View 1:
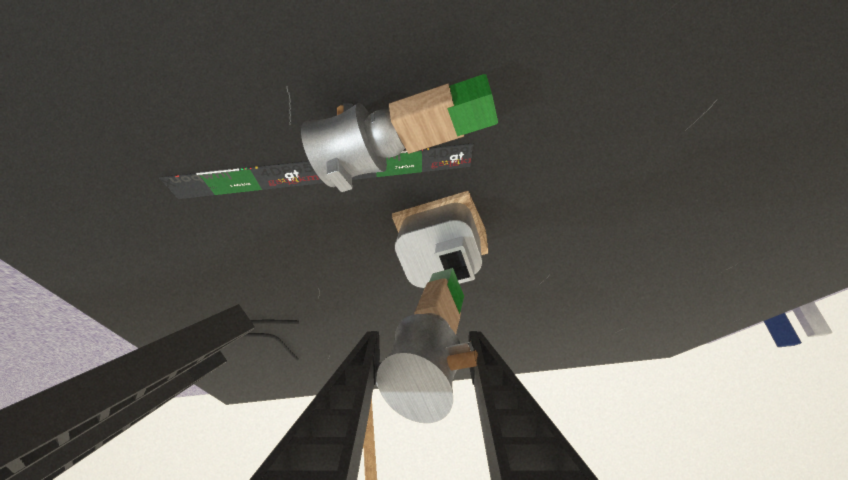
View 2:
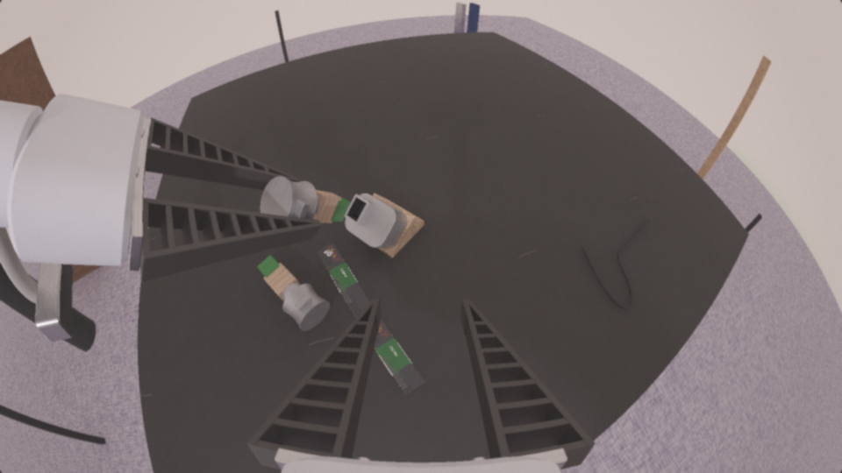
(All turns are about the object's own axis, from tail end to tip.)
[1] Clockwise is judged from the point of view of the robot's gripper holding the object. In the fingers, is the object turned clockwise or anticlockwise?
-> anticlockwise

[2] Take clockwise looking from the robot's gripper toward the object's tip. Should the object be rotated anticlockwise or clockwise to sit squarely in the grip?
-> clockwise

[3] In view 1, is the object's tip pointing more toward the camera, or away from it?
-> away

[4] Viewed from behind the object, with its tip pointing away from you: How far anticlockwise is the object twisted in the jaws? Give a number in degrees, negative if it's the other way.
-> 23
